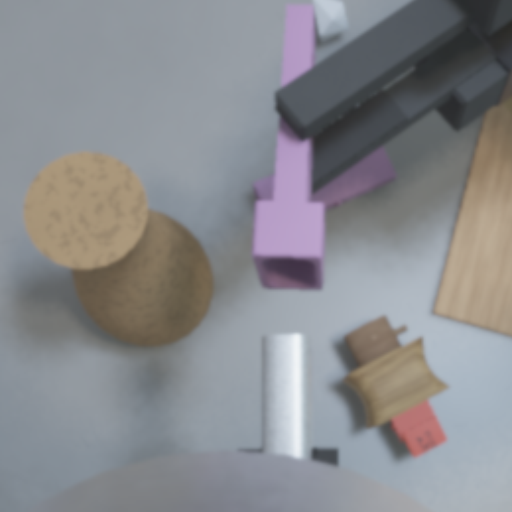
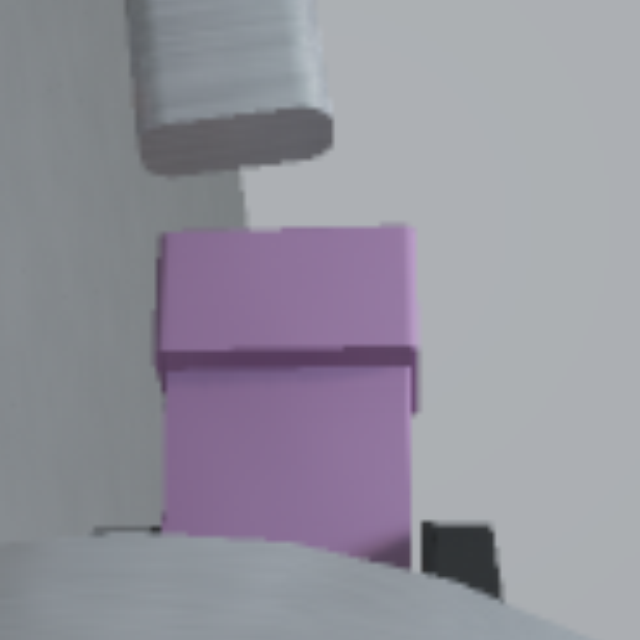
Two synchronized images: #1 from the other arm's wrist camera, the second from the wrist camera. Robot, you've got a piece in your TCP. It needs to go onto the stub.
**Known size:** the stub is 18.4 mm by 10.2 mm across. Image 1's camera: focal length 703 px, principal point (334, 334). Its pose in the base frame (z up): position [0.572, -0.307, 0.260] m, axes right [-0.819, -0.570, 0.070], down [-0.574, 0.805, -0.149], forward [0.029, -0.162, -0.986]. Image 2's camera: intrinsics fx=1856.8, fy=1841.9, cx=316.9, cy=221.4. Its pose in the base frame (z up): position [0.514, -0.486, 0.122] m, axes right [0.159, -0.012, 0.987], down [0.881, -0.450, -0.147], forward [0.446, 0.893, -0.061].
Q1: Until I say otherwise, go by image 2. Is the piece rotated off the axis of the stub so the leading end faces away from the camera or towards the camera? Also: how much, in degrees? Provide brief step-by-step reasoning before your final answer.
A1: If it were straight, the piece would be seen about 63° from end-on
It's seen about 61° from end-on
Its tail end leans 63 - 61 = 2° towards the camera, so its leading end points away from the camera
Answer: Away, 2°
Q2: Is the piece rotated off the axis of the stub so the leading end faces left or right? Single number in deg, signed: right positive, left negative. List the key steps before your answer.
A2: Leading end at (291, 265)
20 mm back along its center line: (289, 469)
If it were straight, that would be at (317, 471)
The difference has a component of 28.1 px left
At about 11.71 px/mm, that's 28.1 / 11.71 = 2.4 mm
Its tail end leans asin(2.4 / 20) = 7° that way, so its leading end points right
Answer: 7
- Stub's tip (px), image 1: (287, 340)
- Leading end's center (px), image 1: (289, 274)
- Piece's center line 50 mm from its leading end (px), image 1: (299, 74)
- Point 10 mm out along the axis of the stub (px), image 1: (287, 295)
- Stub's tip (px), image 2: (236, 142)
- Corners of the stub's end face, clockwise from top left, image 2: (132, 128), (330, 102), (335, 156), (147, 181)
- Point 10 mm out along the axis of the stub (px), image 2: (247, 235)
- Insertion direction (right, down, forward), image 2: [-0.12, -0.88, 0.47]
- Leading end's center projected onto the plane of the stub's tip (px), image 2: (274, 133)
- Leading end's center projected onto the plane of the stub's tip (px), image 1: (290, 338)
